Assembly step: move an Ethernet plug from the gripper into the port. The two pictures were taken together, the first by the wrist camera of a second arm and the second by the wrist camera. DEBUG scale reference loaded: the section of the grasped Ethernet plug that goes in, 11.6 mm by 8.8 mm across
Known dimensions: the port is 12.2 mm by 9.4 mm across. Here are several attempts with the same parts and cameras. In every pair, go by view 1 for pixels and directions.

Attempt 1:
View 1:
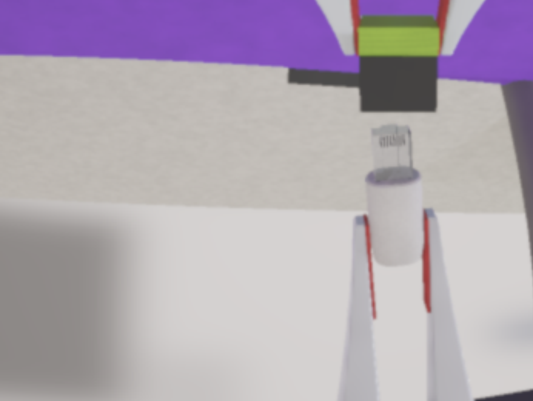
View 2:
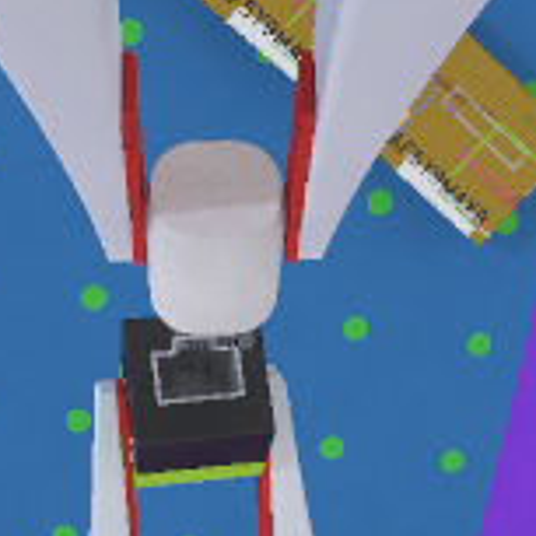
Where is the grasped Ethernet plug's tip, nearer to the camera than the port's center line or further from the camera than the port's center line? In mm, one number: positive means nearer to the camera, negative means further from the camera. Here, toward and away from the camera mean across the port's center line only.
-3.4
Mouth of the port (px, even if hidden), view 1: [397, 101]
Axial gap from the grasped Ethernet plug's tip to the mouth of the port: 10.1 mm

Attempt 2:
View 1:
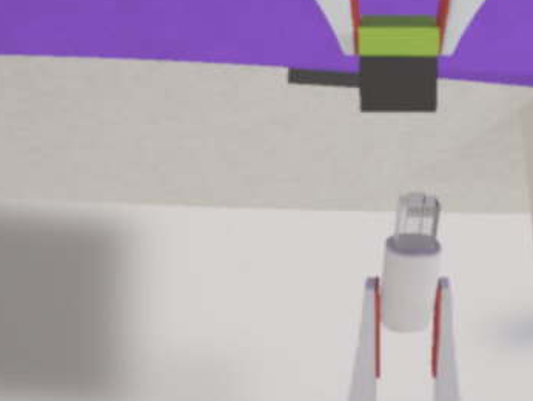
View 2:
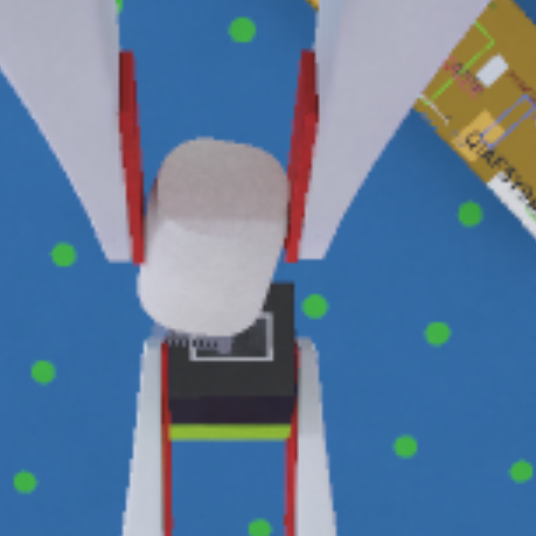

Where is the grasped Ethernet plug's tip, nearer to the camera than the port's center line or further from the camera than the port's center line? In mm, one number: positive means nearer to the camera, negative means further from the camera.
9.0
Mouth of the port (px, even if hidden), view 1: [397, 101]
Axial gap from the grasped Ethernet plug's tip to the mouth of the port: 27.3 mm

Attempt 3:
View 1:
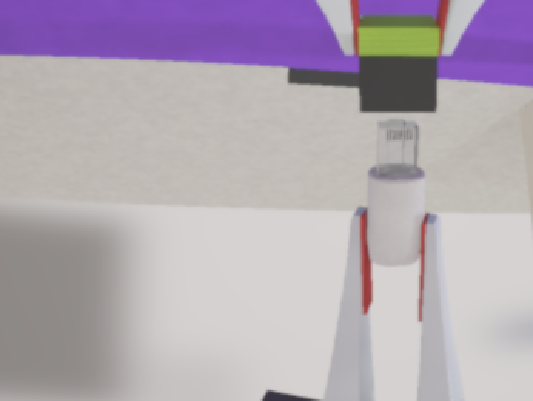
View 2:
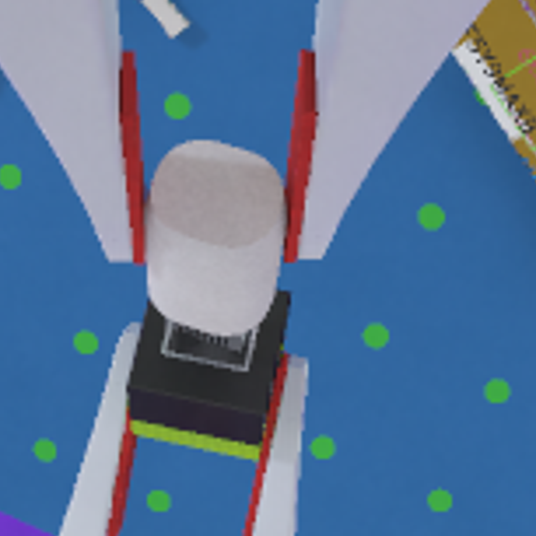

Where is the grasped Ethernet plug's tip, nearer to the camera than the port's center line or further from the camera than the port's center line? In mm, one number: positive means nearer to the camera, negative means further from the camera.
0.0
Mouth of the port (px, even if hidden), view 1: [397, 101]
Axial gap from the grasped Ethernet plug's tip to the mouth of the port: 7.0 mm

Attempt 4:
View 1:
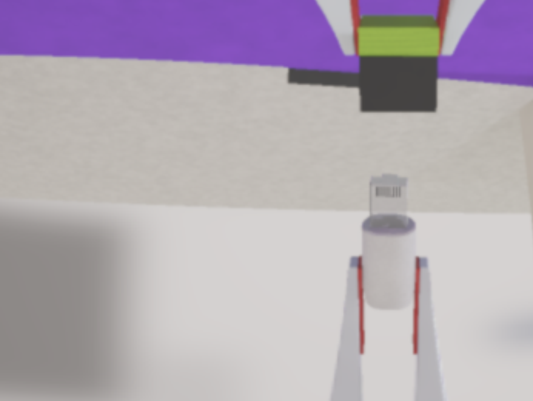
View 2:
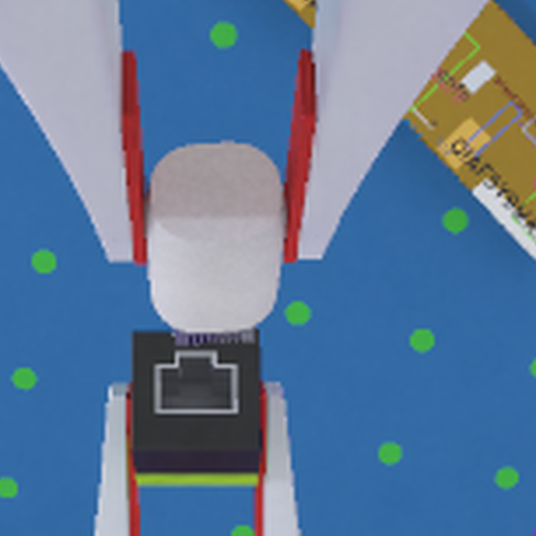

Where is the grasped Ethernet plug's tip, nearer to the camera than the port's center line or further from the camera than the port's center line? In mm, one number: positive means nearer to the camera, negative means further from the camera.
-1.7
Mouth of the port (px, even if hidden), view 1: [397, 101]
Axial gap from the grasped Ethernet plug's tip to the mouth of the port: 26.0 mm
